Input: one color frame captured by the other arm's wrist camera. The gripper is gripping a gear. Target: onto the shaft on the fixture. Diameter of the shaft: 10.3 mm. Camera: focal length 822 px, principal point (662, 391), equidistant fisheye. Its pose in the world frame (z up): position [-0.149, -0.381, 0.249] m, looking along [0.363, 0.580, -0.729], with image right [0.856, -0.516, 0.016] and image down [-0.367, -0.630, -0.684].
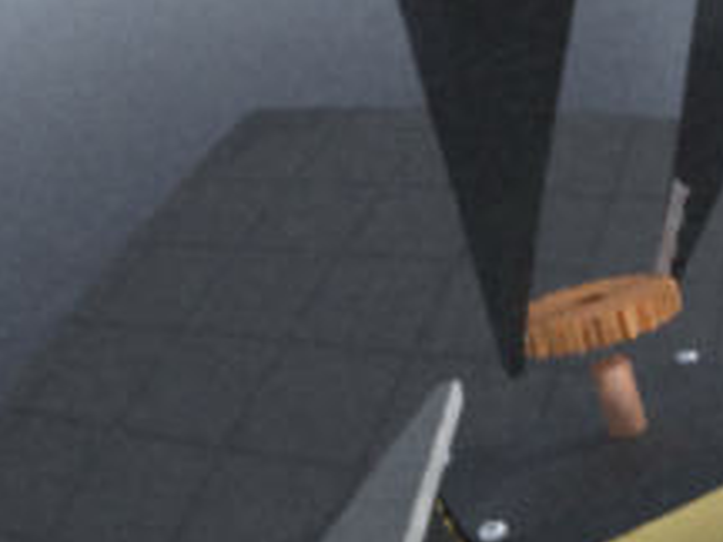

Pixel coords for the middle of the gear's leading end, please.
(593, 326)
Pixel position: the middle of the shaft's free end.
(609, 363)
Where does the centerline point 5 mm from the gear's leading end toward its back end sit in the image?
(589, 308)
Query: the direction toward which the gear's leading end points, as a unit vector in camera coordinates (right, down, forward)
[0.22, 0.92, 0.32]
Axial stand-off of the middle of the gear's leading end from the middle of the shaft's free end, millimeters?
10.3 mm
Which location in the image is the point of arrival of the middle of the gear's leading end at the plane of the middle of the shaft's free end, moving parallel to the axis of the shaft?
(603, 361)
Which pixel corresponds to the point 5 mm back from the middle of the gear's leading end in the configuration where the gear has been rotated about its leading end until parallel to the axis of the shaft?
(588, 308)
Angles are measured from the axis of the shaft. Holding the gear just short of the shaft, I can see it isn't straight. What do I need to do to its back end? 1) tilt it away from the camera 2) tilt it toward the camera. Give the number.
2
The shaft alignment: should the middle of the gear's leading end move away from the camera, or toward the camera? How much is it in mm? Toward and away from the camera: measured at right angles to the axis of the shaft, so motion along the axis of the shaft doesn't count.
Hard to tell from this view: somewhere between 7.0 mm toward and 6.0 mm away. I'd look again from closer, or from another side.
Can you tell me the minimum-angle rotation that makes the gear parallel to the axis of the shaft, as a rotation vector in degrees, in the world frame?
[1, -2, 1]
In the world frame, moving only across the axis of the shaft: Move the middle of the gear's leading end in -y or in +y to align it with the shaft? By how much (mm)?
Can't tell exactly from this view: somewhere between 12.0 mm -y and 1.0 mm -y. I'd look again from closer, or from another side.
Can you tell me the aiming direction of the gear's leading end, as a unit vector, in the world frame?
[-0.03, -0.50, -0.86]
